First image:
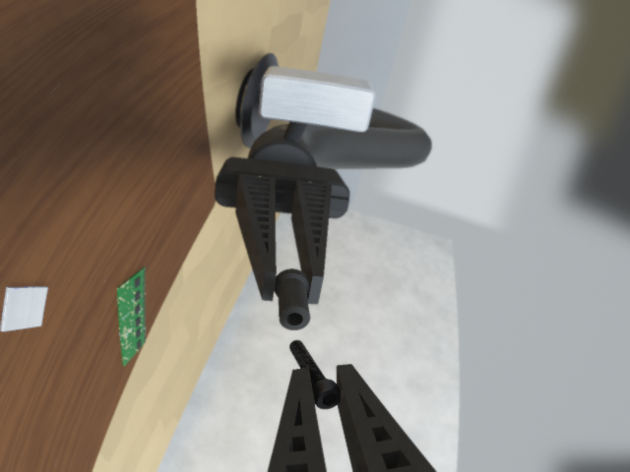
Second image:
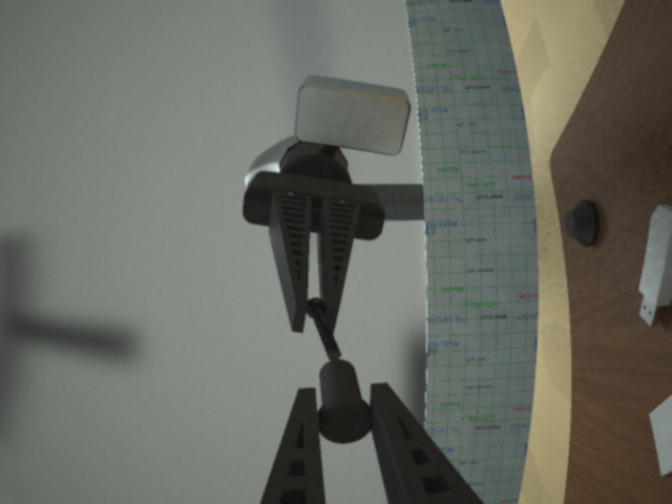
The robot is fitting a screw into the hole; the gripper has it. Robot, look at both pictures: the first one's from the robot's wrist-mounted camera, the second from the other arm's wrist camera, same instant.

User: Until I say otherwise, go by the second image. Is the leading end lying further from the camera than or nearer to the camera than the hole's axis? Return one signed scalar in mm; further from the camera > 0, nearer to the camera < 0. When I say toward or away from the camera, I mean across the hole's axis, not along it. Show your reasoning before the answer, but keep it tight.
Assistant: The second image: leading end at (334, 356), hole at (337, 373)
The first image: leading end at (295, 345), hole at (294, 319)
Let g be the gap along the axis, d the offset away from the second image's camera, and s the offset to the right in the second image
s ≈ 0.1 mm
In the second image it looks 6.1 mm out along the axis: 0.57 g - 0.82 d = 6.1
In the first image it looks 8.9 mm out along the axis: 0.62 g + 0.74 d - 0.26 s = 8.9
Solving: g = 12.7 mm, d = 1.4 mm
Answer: 1.4
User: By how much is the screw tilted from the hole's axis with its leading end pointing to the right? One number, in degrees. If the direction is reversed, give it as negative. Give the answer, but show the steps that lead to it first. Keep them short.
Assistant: Leading end at (334, 356)
30 mm back along its center line: (314, 304)
If it were straight, that would be at (328, 318)
The difference has a component of 12.3 px to the left
At about 2.46 px/mm, that's 12.3 / 2.46 = 5.0 mm
Its back end leans asin(5.0 / 30) = 10° that way, so its leading end points to the right
Answer: 10
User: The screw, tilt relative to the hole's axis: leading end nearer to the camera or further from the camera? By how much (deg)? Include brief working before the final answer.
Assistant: Leading end at (334, 356)
30 mm back along its center line: (314, 304)
If it were straight, that would be at (328, 318)
The difference has a component of 17.0 px nearer to the camera
At about 2.23 px/mm, that's 17.0 / 2.23 = 7.6 mm
Its back end leans asin(7.6 / 30) = 15° that way, so its leading end points further from the camera
Answer: 15° further
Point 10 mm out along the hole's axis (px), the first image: (296, 337)
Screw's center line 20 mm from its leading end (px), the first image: (316, 378)
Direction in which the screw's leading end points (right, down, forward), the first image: [-0.34, -0.21, 0.92]
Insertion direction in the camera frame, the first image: [-0.11, -0.42, 0.90]
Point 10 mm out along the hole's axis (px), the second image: (334, 357)
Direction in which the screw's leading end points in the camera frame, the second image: [0.28, 0.48, -0.83]
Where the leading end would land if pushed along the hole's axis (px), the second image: (338, 377)
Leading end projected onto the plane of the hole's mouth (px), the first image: (293, 322)
